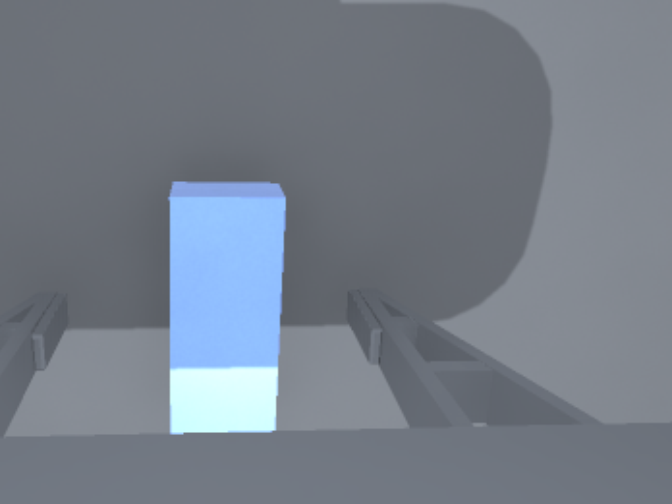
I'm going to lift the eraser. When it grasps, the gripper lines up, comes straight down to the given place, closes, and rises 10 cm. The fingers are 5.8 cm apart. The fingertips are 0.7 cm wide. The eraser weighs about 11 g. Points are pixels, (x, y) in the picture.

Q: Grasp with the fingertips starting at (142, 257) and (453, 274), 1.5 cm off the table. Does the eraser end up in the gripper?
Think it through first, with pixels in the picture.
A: Way in: clear.
Between the pads: nothing. They close 0.3 cm short of it.
Answer: No.
